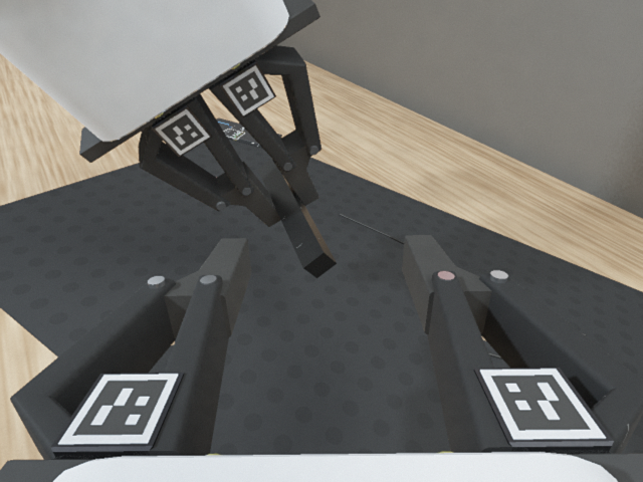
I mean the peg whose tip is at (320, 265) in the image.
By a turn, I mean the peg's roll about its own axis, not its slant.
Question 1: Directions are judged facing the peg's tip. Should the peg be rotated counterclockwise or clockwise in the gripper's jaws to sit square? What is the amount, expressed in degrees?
Clockwise, 9 degrees
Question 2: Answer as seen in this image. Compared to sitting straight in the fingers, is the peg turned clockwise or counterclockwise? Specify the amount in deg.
Counterclockwise, 9 degrees
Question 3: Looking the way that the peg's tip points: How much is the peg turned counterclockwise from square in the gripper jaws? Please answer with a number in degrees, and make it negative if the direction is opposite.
-9
